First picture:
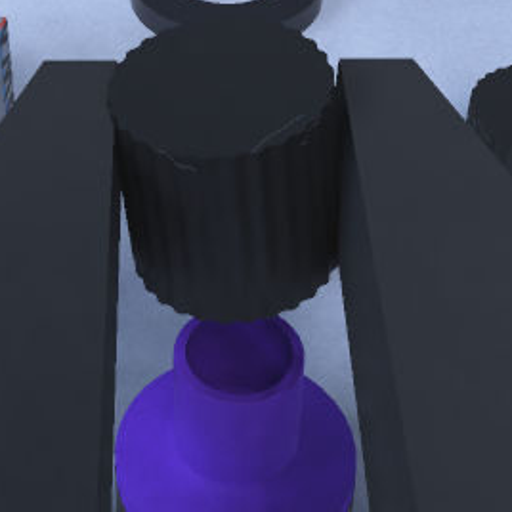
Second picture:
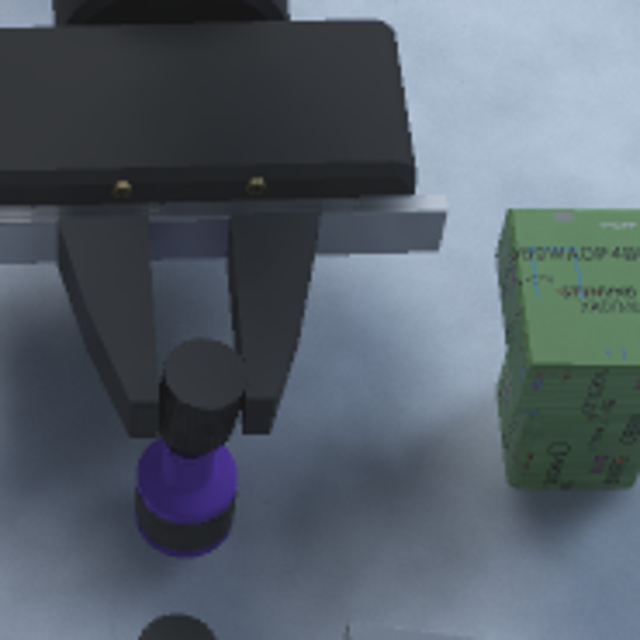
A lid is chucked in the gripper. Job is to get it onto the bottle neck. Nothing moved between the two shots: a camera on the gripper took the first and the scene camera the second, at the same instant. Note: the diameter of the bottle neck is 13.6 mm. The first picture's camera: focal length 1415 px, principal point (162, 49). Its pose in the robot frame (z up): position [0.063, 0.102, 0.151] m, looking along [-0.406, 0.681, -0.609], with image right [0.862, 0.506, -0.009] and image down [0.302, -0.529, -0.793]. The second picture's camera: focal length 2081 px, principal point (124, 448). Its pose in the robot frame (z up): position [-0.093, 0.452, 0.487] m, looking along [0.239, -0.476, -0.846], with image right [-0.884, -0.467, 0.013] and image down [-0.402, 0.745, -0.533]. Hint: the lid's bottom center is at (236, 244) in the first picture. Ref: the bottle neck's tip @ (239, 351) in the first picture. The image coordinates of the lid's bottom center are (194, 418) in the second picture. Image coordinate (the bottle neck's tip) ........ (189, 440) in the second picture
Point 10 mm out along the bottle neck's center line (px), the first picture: (241, 284)
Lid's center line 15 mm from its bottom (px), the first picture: (224, 128)
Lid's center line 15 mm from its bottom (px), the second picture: (202, 385)
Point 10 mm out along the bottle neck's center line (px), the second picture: (191, 419)
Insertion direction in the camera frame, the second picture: [-0.01, 0.53, 0.85]
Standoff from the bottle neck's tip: 13.5 mm
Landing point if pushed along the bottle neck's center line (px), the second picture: (191, 447)
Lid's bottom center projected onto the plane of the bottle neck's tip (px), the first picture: (233, 336)
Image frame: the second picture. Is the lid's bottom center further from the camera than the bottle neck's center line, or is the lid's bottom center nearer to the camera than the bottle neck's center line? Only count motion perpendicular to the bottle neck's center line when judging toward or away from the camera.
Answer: Nearer
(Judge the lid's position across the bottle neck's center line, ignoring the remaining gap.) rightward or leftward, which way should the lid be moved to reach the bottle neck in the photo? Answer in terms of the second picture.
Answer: leftward
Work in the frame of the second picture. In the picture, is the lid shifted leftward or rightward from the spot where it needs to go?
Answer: It's shifted rightward.
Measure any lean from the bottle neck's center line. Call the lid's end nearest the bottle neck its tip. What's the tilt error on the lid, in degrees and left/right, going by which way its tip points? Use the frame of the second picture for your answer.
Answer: 6° left
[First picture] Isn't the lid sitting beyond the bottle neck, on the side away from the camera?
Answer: Yes
